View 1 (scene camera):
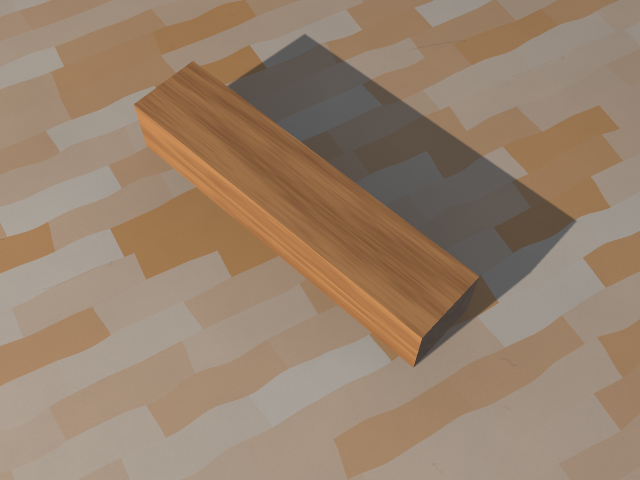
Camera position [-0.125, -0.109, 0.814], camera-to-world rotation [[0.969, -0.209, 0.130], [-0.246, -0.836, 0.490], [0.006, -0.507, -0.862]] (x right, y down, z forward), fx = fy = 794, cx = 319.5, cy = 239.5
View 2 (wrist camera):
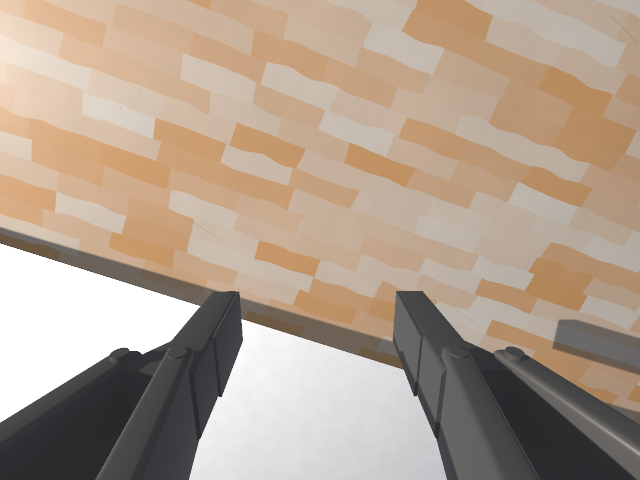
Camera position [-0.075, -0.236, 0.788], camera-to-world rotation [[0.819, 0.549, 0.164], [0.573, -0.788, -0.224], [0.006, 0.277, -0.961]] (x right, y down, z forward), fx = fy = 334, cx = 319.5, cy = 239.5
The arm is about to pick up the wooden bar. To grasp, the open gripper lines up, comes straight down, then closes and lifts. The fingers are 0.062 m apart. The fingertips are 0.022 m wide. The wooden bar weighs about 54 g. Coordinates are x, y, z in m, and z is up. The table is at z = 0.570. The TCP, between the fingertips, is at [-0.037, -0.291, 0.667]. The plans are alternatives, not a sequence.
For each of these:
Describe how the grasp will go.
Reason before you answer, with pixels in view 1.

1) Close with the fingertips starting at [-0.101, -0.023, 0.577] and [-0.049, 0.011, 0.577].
Open fingertips: [322, 378] and [443, 252]
Their height above the table: 0.007 m
Way in: clear.
The fingers overlap it by 0.018 m from their tips.
Width at the pads: 0.029 m
Once gripped, the pads press on it head-on.
Weight: about 54 g
Center of mass: [296, 204], 0.048 m horizontally from the middle of where it's gripped
The pads can hold that.
Answer: It's held firmly, and lifts cleanly.

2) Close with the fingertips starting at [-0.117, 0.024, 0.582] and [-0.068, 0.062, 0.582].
Open fingertips: [240, 254] and [352, 138]
Their height above the table: 0.012 m
Way in: clear.
The fingers overlap it by 0.012 m from their tips.
Width at the pads: 0.029 m
Once gripped, the pads press on it head-on.
Weight: about 54 g
Center of mass: [296, 204], 0.002 m horizontally from the middle of where it's gripped
The pads can hold that.
Answer: It's held firmly, and lifts cleanly.

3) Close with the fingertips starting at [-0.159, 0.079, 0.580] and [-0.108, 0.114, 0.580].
Open fingertips: [96, 152] and [217, 57]
Their height above the table: 0.010 m
Way in: clear.
The fingers overlap it by 0.014 m from their tips.
Width at the pads: 0.027 m
Once gripped, the pads press on it head-on.
Weight: about 54 g
Center of mass: [296, 204], 0.064 m horizontally from the middle of where it's gripped
The pads can hold that.
Answer: It's held firmly, and lifts cleanly.

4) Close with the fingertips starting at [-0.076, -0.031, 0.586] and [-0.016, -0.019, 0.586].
Open fingertips: [407, 374] and [576, 294]
Their height above the table: 0.016 m
Way in: clear.
The fingers overlap it by 0.008 m from their tips.
They only catch its edge, so the first finger pushes it aside.
Answer: A finger catches its edge, and pushes it aside.

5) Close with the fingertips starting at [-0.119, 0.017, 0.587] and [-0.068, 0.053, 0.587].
Open fingertips: [235, 264] and [358, 149]
Their height above the table: 0.017 m
Way in: clear.
The fingers overlap it by 0.007 m from their tips.
Width at the pads: 0.028 m
Once gripped, the pads press on it head-on.
Weight: about 54 g
Center of mass: [296, 204], 0.003 m horizontally from the middle of where it's gripped
The pads can hold that.
Answer: It's held firmly, and lifts cleanly.

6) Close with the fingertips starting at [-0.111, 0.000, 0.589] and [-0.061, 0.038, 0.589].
Open fingertips: [274, 303] and [389, 175]
Their height above the table: 0.019 m
Way in: clear.
The fingers overlap it by 0.005 m from their tips.
Width at the pads: 0.030 m
Once gripped, the pads press on it head-on.
Weight: about 54 g
Center of mass: [296, 204], 0.021 m horizontally from the middle of where it's gripped
The pads can hold that.
Answer: It's held firmly, and lifts cleanly.

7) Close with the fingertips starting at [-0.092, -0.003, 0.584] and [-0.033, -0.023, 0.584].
Open fingertips: [335, 305] and [530, 320]
Their height above the table: 0.014 m
Way in: a finger hits the wooden bar at [335, 261].
Answer: A finger hits the wooden bar on the way in.

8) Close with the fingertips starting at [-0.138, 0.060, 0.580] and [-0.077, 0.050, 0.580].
Open fingertips: [162, 183] and [336, 173]
Their height above the table: 0.010 m
Way in: a finger hits the wooden bar at [342, 173].
Answer: A finger hits the wooden bar on the way in.
